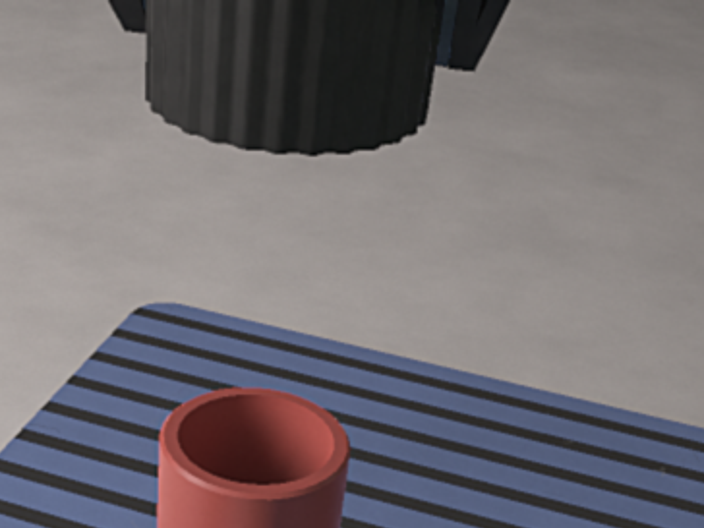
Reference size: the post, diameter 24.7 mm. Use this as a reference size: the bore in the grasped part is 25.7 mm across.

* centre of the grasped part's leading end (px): (286, 100)
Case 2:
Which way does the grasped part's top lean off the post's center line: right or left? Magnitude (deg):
0°
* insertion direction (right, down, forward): [-0.06, 0.80, 0.59]
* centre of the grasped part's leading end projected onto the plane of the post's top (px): (258, 436)
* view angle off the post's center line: 55°
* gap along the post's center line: 4.4 cm
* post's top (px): (255, 437)
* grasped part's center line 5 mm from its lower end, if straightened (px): (290, 53)
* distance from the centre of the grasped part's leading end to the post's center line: 0.0 cm
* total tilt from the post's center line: 0°
